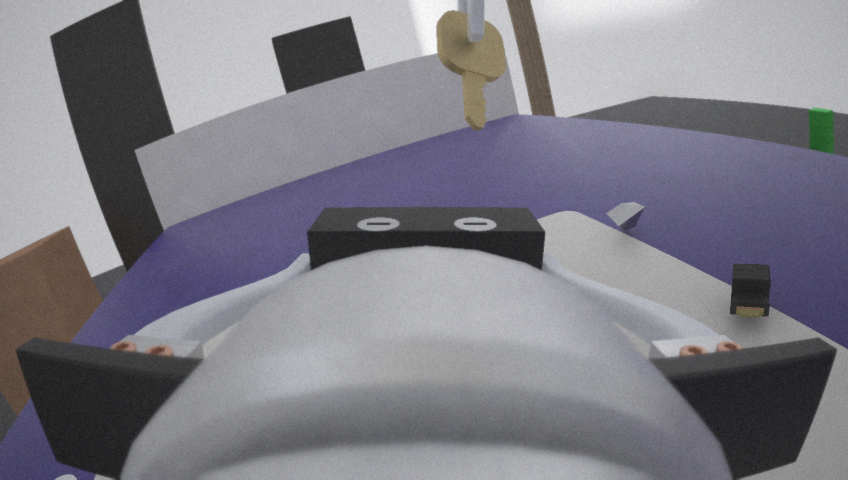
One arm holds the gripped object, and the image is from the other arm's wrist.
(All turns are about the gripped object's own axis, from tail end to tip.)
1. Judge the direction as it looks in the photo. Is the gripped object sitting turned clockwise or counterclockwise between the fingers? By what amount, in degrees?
clockwise, 17 degrees
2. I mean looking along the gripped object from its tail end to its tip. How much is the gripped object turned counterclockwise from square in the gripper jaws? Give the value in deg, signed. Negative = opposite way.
17
